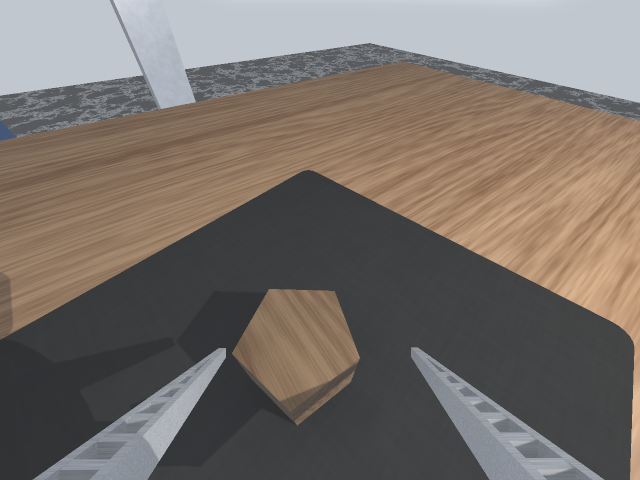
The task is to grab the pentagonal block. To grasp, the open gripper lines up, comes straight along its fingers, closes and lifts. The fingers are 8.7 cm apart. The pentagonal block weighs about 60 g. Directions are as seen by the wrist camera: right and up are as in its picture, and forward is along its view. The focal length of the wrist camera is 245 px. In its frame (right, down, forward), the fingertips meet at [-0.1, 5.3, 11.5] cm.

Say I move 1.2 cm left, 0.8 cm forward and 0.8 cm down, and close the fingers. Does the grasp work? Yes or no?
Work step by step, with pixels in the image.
Open fingertips: [207, 359] and [380, 359]
Their height above the table: 3.1 cm
Way in: clear.
The fingers overlap it by 2.1 cm from their tips.
Width at the pads: 5.8 cm
Once gripped, the pads press on it head-on.
Weight: about 60 g
Center of mass: [300, 350]
The pads can hold that.
Answer: Yes
